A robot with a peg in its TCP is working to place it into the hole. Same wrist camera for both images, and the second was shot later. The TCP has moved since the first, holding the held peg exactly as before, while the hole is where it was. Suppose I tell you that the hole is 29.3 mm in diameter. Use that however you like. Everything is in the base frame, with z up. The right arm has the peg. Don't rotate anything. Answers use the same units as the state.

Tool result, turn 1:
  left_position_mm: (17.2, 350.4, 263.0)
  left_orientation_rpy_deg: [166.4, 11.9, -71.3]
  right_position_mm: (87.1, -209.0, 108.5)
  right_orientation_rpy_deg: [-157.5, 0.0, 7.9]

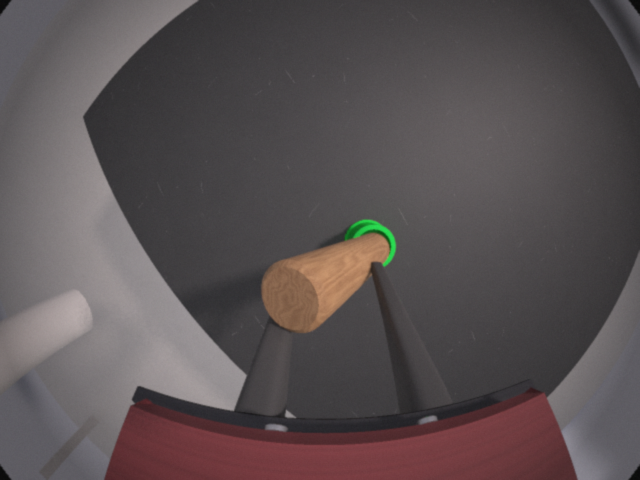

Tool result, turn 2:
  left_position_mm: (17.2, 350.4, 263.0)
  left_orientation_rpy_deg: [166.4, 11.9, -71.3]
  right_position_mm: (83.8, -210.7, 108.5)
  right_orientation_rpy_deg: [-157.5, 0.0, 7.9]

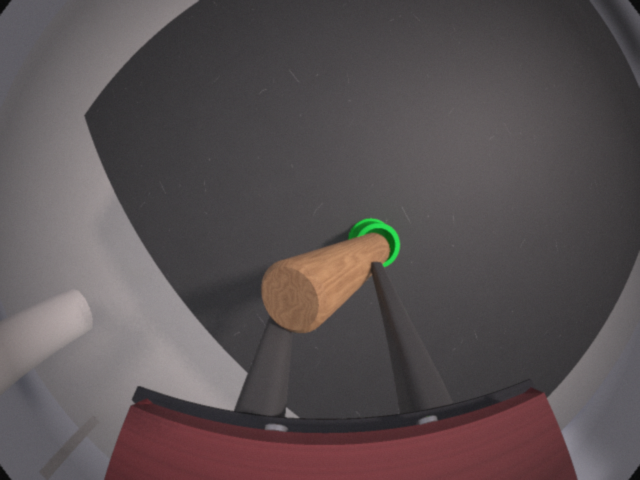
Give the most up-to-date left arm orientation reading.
[166.4, 11.9, -71.3]
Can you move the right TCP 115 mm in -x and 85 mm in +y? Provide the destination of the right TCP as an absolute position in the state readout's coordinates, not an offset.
(-31.2, -125.7, 108.5)
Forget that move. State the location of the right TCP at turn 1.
(87.1, -209.0, 108.5)
